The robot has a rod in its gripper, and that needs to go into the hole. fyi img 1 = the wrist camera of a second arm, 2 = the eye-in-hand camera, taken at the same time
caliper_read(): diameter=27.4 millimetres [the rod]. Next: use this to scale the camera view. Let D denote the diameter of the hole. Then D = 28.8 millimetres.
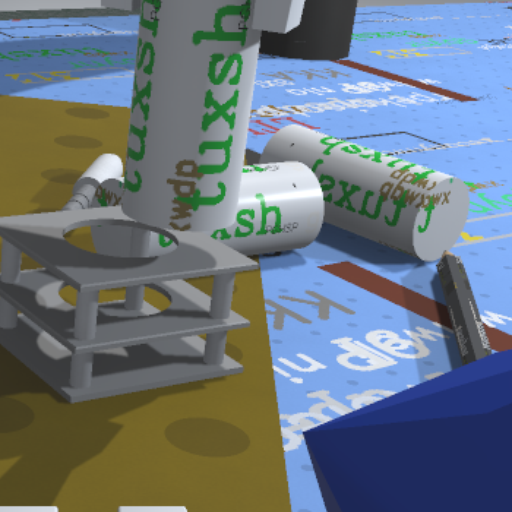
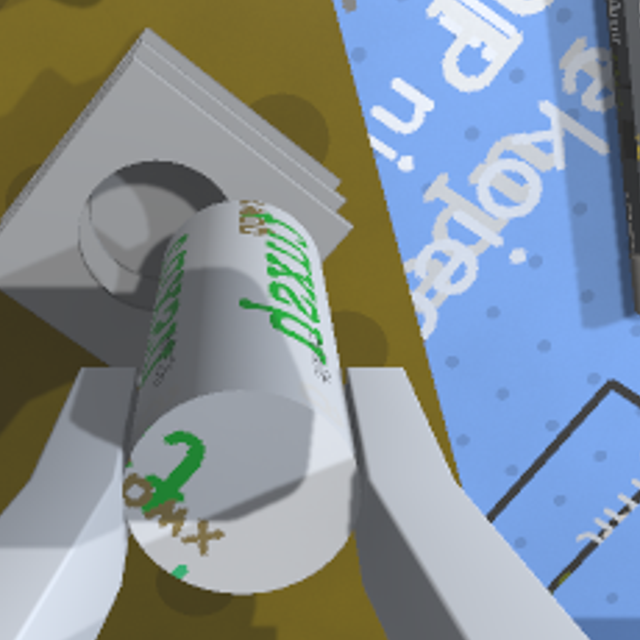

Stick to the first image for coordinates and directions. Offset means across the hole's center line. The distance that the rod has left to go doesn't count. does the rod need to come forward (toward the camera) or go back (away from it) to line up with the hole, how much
back, 7.3 mm

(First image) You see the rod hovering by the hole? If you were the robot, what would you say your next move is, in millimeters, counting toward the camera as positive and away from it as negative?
-7.3 mm

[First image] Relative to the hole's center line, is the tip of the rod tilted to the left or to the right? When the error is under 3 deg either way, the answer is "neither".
neither

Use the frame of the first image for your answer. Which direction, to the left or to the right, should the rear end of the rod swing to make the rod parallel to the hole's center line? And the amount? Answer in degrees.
0 deg

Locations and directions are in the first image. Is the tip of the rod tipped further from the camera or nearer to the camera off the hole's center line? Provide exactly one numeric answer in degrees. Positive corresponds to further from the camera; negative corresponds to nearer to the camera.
0

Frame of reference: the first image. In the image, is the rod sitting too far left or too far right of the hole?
Right

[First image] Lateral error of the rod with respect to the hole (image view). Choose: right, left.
Right

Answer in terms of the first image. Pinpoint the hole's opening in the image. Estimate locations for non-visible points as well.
x=120, y=237

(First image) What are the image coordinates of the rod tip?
x=178, y=212

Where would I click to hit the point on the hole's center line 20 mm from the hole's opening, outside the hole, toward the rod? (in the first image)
x=128, y=158

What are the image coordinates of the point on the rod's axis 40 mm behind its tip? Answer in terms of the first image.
x=198, y=42

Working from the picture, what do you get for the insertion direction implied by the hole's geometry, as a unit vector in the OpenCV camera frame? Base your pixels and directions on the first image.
[-0.08, 0.90, 0.43]

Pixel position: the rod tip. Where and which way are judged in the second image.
x=241, y=276

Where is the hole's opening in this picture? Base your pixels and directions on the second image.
x=158, y=238

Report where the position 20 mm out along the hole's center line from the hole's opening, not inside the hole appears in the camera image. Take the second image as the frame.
x=150, y=281

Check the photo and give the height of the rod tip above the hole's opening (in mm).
10.0 mm

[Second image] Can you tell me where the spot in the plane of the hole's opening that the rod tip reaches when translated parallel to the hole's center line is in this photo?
x=241, y=255

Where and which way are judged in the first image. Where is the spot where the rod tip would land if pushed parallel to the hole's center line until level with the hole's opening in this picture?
x=173, y=252
